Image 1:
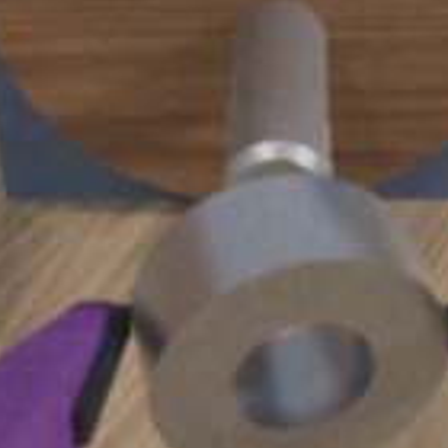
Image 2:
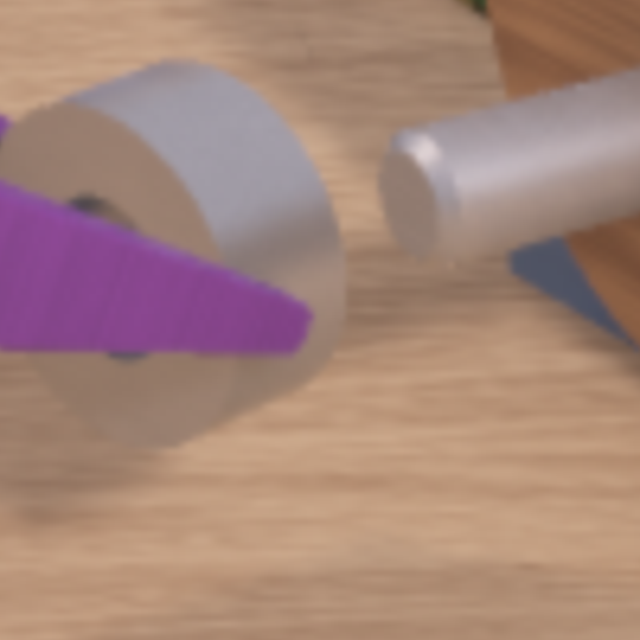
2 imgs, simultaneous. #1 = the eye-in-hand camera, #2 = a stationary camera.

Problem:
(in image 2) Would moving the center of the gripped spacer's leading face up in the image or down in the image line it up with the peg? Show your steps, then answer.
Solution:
Leading end at (220,231), peg at (408,203)
Gap along the axis ≈ 26.3 mm
Pushed straight on, it lands at (406,180)
Its miss has a component of 23.0 px up in the image
Scale that way ≈ 8.21 px/mm
Offset = 23.0 / 8.21 = 2.8 mm
Answer: Down
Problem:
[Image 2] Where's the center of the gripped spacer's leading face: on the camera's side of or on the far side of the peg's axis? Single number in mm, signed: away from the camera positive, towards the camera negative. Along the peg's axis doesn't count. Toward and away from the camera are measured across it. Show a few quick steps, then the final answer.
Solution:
Image 2: leading end at (220,231), peg at (408,203)
Image 1: leading end at (273,288), peg at (277,191)
Let g be the gap along the axis, d the offset away from image 2's camera, and s the offset downward in image 2
s ≈ -2.8 mm
In image 2 it looks 22.4 mm out along the axis: 0.87 g + 0.49 d = 22.4
In image 1 it looks -0.5 mm across the axis (right is positive): -0.88 d + 0.47 s = -0.5
Solving: g = 26.3 mm, d = -0.9 mm
Answer: -0.9
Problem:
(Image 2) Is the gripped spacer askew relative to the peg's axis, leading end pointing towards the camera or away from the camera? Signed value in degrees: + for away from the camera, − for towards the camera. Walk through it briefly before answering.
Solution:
If it were straight, the gripped spacer would be seen about 63° from end-on
It's seen about 51° from end-on
Its back end leans 63 - 51 = 12° towards the camera, so its leading end points away from the camera
Answer: 12
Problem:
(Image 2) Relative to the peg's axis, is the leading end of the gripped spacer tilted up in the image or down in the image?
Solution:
Up
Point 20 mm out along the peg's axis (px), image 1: (276,274)
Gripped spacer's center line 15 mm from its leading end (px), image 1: (298,361)
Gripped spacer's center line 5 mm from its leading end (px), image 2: (189,243)
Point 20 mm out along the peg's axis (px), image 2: (268,242)
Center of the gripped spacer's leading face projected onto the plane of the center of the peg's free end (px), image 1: (274,177)
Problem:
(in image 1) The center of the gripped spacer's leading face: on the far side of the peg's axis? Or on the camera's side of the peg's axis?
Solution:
Camera's side
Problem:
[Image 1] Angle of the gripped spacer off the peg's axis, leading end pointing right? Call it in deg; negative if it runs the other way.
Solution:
-14
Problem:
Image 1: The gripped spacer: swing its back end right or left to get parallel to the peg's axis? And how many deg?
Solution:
Left, 14°
